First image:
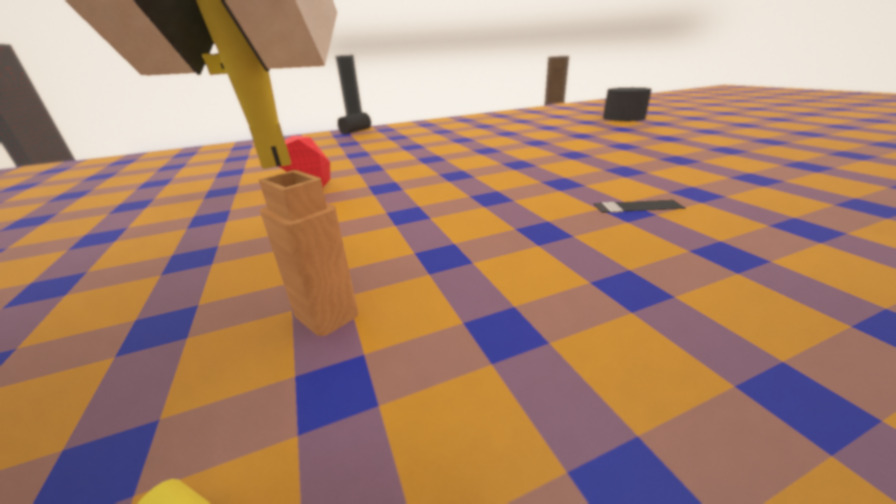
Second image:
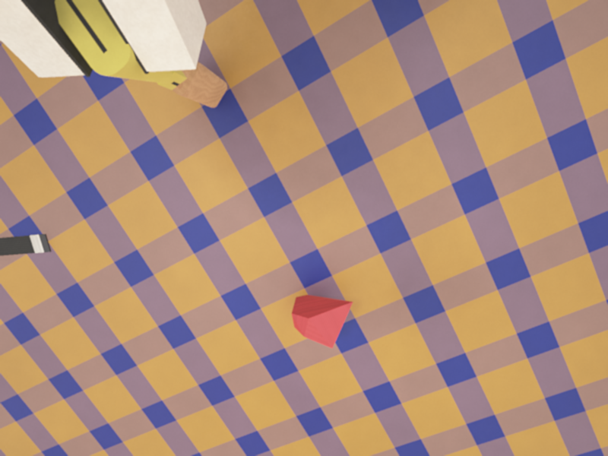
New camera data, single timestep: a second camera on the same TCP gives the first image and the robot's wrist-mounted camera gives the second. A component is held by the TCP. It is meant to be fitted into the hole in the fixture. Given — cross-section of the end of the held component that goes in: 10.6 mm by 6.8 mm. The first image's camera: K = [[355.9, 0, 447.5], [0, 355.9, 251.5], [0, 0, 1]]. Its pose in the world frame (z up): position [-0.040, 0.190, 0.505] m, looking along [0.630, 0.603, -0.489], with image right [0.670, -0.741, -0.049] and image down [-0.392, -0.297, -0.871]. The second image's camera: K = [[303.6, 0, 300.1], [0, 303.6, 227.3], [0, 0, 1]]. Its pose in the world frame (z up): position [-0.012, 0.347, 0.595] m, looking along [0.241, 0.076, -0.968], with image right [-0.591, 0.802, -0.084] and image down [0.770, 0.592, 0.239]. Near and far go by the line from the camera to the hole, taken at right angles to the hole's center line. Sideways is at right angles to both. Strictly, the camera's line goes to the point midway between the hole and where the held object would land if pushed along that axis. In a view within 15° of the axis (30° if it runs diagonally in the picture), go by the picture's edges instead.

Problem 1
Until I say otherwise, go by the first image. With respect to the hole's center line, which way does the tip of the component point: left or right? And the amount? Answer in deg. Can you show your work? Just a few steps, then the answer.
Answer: Tip at [275, 163]
30 mm back along its center line: [234, 27]
If it were straight, that would be at [236, 26]
The difference has a component of 2.2 px left
At about 5.07 px/mm, that's 2.2 / 5.07 = 0.4 mm
Its back end leans asin(0.4 / 30) = 1° that way, so its tip points right
Answer: Right, 1°
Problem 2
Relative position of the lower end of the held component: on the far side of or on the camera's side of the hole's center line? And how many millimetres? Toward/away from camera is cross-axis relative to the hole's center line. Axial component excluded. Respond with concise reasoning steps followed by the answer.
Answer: The first image: tip at [275, 163], hole at [289, 179]
The second image: tip at [170, 70], hole at [160, 60]
Let g be the gap along the axis, d the offset away from the first image's camera, and s the offset to the right in the first image
s ≈ -2.0 mm
In the first image it looks 4.6 mm out along the axis: 0.97 g + 0.26 d = 4.6
In the second image it looks -3.8 mm out along the axis: 0.51 g - 0.74 d + 0.43 s = -3.8
Solving: g = 3.1 mm, d = 6.1 mm
Answer: Far side, 6.1 mm
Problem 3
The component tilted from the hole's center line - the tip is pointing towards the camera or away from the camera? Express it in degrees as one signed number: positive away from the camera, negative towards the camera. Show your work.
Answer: If it were straight, the component would be seen about 77° from end-on
It's seen about 79° from end-on
Its back end leans 79 - 77 = 2° away from the camera, so its tip points towards the camera
Answer: -2
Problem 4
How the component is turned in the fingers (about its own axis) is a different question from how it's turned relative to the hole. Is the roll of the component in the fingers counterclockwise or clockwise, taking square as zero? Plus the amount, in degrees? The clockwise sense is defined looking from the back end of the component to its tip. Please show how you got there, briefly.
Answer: Across its tip, its midline runs from [262, 165] to [289, 160]
Square in the fingers, that would run from [264, 163] to [287, 162]
So it's rolled about 31° counterclockwise
Answer: Counterclockwise, 31°
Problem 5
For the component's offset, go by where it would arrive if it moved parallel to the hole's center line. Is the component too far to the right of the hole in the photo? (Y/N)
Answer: N
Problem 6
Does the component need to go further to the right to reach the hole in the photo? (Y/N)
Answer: Y
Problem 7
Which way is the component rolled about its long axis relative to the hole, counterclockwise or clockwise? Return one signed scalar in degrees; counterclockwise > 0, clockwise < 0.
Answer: -21
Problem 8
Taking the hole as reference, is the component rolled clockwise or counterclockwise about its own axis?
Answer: Clockwise
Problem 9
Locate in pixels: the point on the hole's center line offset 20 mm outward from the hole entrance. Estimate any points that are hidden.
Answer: [265, 93]
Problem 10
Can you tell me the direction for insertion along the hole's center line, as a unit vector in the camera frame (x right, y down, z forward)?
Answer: [0.05, 0.87, 0.49]
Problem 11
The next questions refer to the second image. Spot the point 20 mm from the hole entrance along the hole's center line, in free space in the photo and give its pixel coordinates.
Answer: [124, 41]
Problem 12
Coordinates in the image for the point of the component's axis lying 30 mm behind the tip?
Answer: [115, 42]
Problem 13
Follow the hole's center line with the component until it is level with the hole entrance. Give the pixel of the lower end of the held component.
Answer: [175, 73]
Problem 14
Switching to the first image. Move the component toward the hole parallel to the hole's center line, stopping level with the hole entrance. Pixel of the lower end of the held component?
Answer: [279, 174]
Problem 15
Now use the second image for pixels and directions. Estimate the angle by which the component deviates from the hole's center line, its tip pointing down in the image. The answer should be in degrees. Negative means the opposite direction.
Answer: 0
